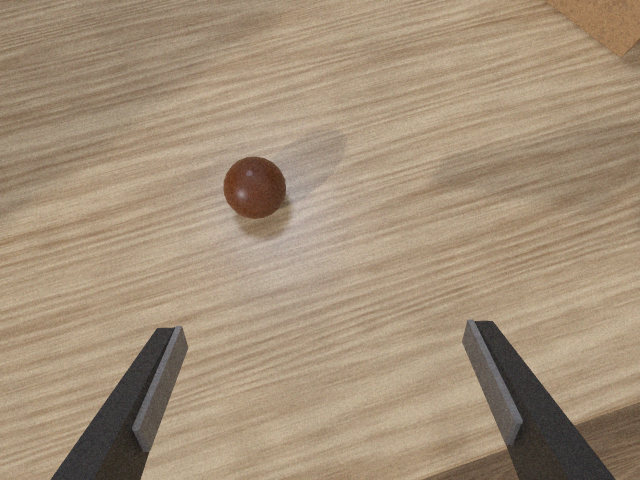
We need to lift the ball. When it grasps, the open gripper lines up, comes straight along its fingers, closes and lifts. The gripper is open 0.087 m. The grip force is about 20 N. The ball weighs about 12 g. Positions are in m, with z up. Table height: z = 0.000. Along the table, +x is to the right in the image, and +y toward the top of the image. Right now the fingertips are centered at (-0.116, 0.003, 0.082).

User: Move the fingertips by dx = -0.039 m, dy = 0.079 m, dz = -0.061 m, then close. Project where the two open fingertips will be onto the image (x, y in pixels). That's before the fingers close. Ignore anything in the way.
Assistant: (169, 190) and (333, 186)

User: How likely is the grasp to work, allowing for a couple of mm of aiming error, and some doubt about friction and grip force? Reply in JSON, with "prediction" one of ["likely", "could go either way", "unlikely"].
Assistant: {"prediction": "likely"}
